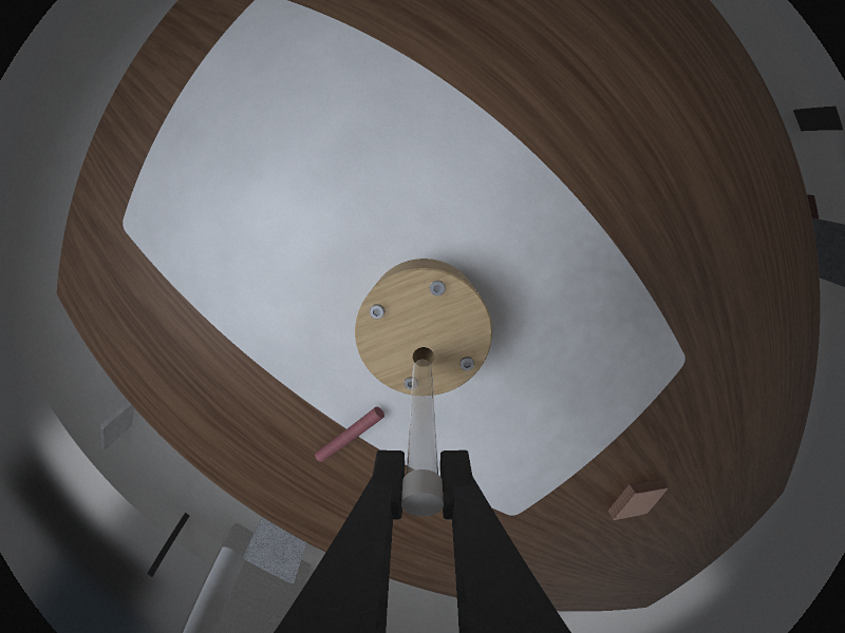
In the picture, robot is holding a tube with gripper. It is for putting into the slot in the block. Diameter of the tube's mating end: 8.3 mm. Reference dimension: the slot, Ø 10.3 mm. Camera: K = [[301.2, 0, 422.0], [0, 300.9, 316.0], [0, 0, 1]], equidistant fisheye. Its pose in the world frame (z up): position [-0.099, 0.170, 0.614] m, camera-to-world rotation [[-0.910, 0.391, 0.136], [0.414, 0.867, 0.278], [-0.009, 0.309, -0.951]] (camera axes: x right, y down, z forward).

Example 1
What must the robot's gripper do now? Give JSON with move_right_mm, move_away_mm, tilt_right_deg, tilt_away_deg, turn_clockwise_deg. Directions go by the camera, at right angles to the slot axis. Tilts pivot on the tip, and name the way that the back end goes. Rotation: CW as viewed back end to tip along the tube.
{"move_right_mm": 0.4, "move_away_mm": 0.2, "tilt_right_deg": -1, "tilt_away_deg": 0, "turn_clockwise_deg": 0}

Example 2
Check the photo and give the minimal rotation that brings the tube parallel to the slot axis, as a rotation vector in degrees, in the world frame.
[0, 0, 0]

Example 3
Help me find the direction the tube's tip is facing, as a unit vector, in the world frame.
[0.01, 0.00, -1.00]
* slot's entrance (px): (423, 357)
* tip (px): (422, 367)
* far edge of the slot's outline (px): (423, 366)
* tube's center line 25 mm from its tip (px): (422, 398)
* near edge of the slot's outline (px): (423, 347)
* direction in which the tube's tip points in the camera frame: [0.00, -0.31, 0.95]
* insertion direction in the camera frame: [0.01, -0.31, 0.95]
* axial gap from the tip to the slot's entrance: 10 mm
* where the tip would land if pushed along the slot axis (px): (422, 356)
